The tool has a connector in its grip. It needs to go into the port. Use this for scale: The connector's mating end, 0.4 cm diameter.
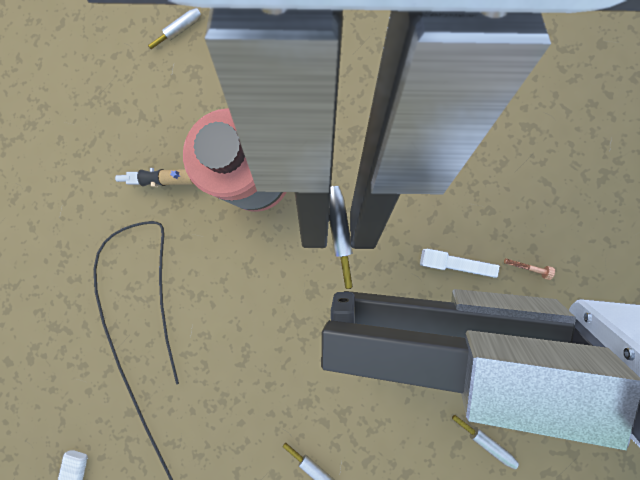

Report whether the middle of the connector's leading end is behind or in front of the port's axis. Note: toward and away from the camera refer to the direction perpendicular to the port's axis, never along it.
in front
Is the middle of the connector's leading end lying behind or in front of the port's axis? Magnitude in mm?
in front, 4 mm
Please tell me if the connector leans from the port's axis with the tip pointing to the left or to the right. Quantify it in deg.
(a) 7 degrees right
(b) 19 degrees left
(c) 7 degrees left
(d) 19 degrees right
a
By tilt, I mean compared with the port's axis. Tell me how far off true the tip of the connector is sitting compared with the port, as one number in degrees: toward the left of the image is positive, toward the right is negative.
-7°
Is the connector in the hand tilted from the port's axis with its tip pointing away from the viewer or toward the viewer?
toward
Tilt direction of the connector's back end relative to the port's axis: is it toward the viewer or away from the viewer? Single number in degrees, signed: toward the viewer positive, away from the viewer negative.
-6
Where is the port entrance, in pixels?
[343, 300]
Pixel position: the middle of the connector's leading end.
[349, 288]
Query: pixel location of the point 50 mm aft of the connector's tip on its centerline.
[334, 192]
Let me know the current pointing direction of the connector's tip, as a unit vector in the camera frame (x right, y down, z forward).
[0.16, 0.98, 0.11]
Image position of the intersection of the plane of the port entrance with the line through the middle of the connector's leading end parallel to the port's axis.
[349, 303]
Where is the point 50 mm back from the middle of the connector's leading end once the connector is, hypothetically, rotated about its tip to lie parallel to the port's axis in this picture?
[347, 191]
